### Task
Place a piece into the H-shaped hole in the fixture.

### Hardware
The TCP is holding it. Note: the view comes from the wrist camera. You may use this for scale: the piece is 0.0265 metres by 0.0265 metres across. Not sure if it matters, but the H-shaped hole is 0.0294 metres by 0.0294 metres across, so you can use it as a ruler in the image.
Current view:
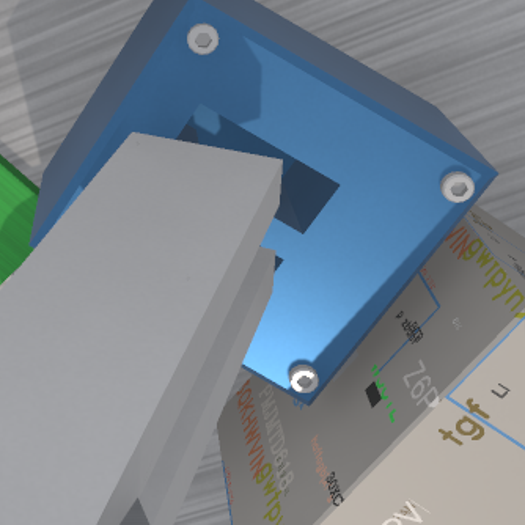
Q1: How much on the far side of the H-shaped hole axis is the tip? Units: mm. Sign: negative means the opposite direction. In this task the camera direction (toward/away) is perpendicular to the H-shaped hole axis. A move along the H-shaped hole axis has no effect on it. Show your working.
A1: Tip at (203, 209), H-shaped hole at (225, 207)
Gap along the axis ≈ 6.0 mm
Pushed straight in, it lands at (200, 196)
Its miss has a component of 15.6 px to the near side
Scale that way ≈ 5.03 px/mm
Offset = 15.6 / 5.03 = 3.1 mm
Final answer: -3.1

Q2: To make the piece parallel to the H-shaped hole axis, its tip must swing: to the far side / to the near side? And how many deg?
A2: Far side, 2 degrees

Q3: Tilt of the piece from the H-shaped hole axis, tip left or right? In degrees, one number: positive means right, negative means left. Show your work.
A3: Tip at (203, 209)
50 mm back along its center line: (97, 384)
If it were straight, that would be at (233, 371)
The difference has a component of 137.9 px left
At about 7.5 px/mm, that's 137.9 / 7.5 = 18.4 mm
Its rear end leans asin(18.4 / 50) = 22° that way, so its tip points right
Final answer: 22

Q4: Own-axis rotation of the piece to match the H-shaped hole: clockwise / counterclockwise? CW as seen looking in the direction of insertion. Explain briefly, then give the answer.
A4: Across its tip, its midline runs from (135, 195) to (274, 225)
Matched to the H-shaped hole, that would run from (144, 167) to (262, 253)
So it's rolled about 30° counterclockwise
Final answer: Clockwise

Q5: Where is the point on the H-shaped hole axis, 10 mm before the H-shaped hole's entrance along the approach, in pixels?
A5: (230, 231)
